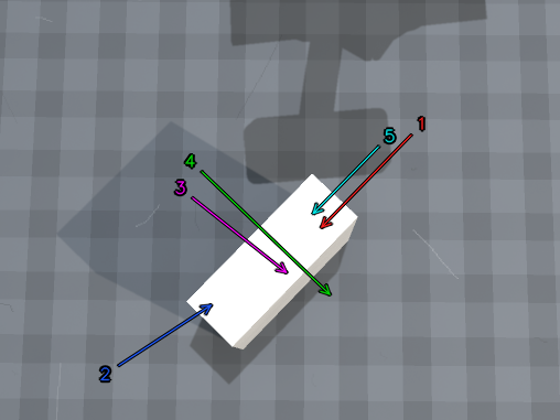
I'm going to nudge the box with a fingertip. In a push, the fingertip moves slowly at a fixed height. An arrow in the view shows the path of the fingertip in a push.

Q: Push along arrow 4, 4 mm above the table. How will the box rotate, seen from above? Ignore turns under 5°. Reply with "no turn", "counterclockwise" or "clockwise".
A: clockwise
